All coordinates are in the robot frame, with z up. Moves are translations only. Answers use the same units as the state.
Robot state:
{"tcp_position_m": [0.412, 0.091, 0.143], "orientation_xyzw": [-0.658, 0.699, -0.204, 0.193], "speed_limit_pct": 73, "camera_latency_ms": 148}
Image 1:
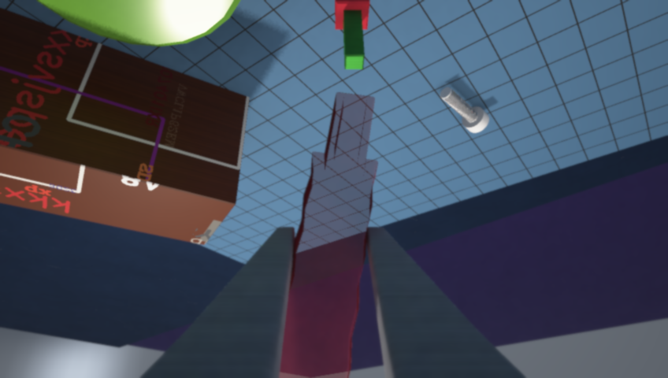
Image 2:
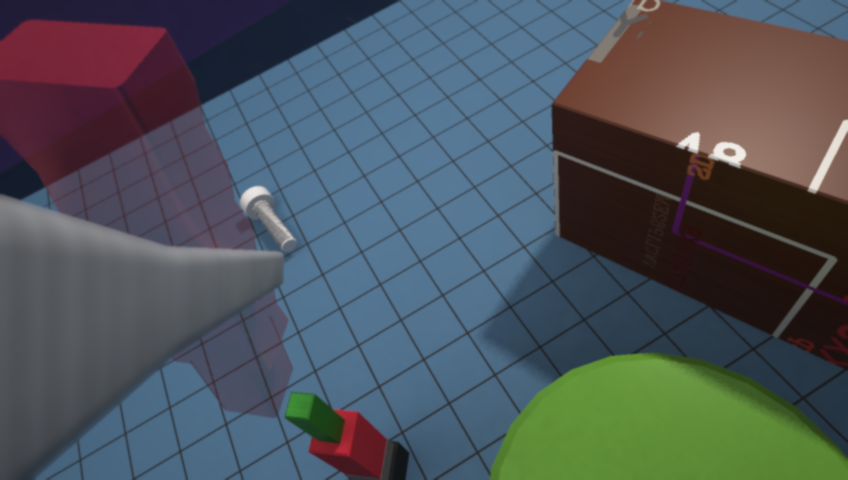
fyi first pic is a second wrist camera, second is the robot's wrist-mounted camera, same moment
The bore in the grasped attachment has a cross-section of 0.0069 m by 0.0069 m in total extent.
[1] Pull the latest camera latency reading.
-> 148 ms

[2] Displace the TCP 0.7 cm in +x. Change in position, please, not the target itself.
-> [0.007, 0.000, 0.000]
